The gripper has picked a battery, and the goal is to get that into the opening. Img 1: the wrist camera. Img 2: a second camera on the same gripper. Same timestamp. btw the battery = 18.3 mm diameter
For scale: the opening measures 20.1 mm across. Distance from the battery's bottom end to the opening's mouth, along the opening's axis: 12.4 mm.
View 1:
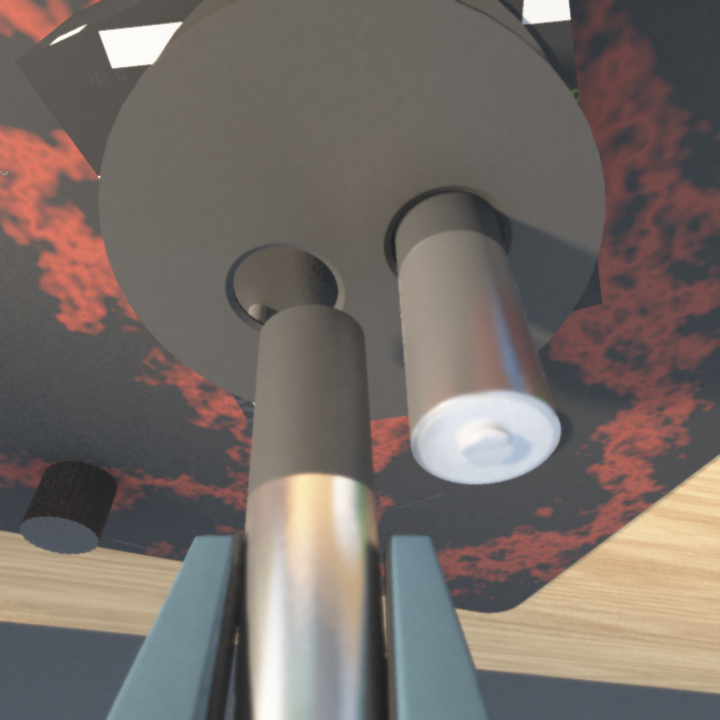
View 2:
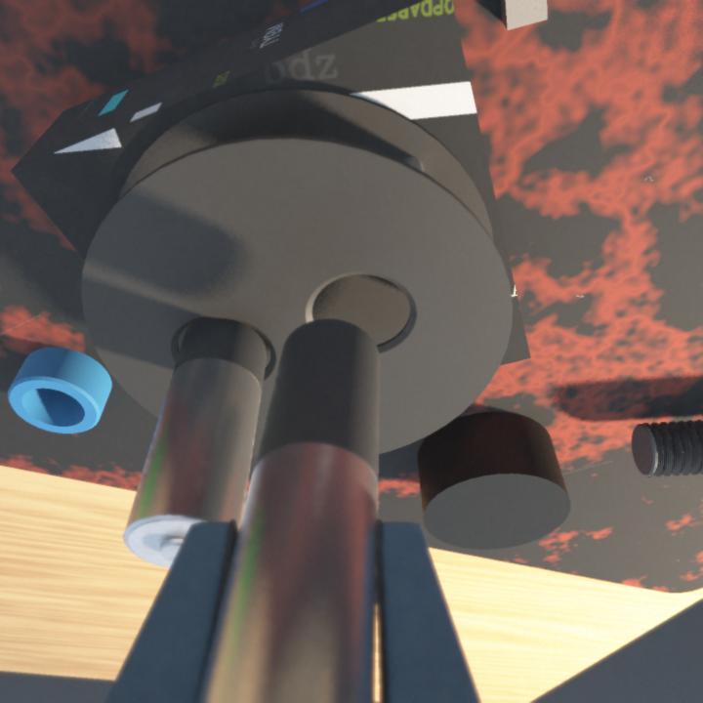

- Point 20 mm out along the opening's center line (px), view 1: [274, 368]
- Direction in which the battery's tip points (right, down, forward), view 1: [-0.05, -0.78, 0.62]

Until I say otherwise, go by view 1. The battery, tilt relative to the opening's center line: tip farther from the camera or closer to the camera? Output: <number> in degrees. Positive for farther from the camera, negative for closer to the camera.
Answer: -7.0

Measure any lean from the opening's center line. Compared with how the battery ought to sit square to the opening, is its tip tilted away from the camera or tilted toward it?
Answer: Toward it
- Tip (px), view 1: [312, 339]
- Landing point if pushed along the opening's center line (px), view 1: [316, 295]
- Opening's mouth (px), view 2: [361, 316]
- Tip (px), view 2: [330, 358]
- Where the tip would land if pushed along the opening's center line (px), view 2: [332, 315]
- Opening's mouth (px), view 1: [285, 293]
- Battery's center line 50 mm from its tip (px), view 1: [311, 648]
